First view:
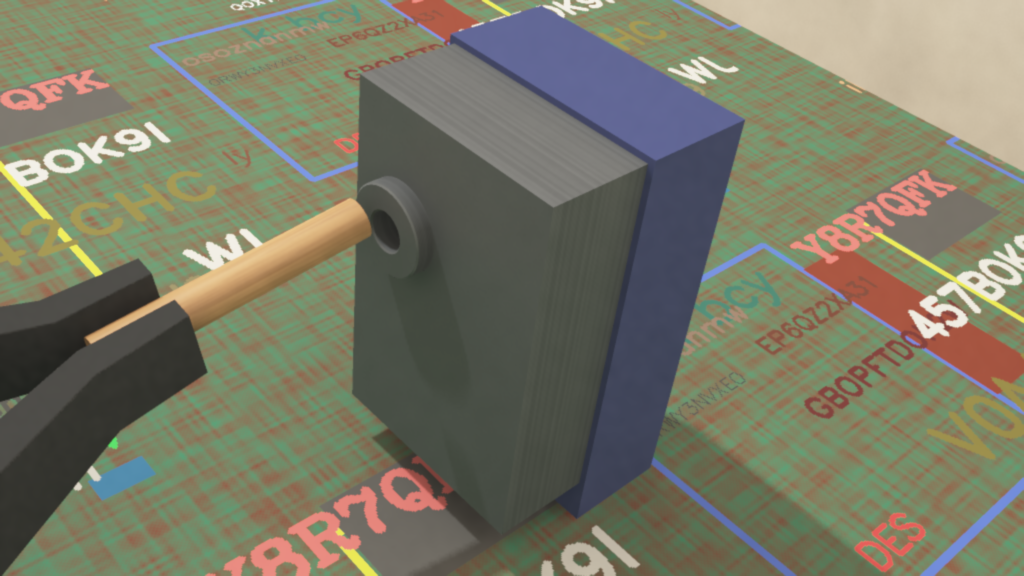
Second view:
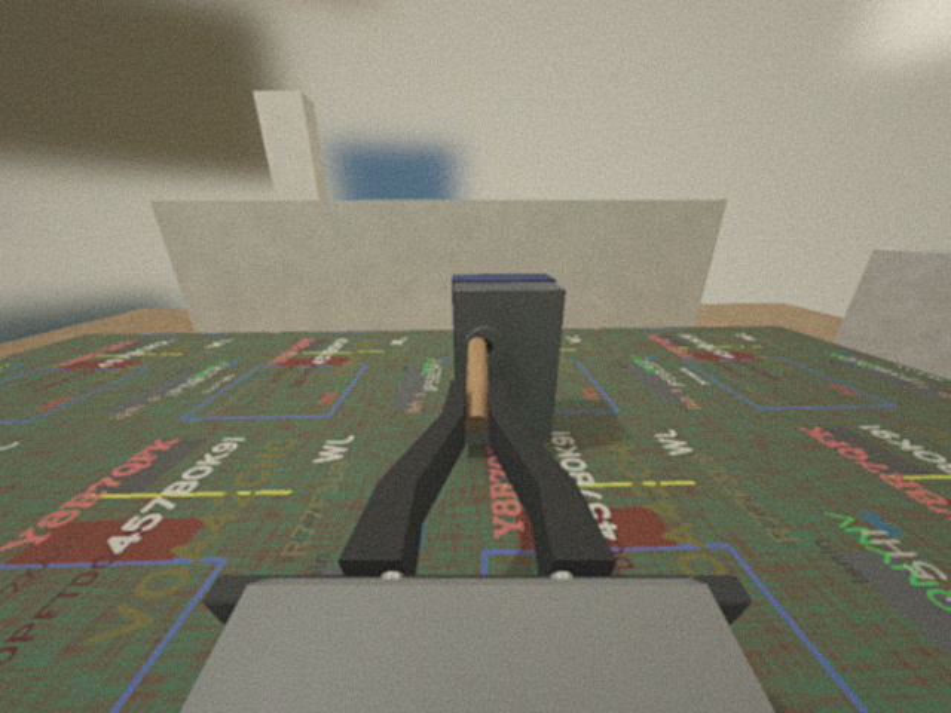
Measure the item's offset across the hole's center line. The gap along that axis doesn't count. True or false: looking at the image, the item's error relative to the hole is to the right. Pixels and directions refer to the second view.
False
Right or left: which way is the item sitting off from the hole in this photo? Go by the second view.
left
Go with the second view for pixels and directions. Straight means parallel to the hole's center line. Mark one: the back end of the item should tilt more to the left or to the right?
right
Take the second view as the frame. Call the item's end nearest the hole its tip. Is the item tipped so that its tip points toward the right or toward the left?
Its tip points toward the right.
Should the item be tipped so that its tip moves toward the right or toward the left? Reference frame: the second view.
Its tip should move toward the left.
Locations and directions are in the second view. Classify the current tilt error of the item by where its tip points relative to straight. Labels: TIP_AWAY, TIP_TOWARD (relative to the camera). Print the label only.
TIP_TOWARD
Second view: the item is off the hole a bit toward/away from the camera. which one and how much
toward, 3.5 mm
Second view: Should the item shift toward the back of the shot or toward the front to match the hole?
Toward the back
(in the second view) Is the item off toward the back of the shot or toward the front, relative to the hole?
Toward the front
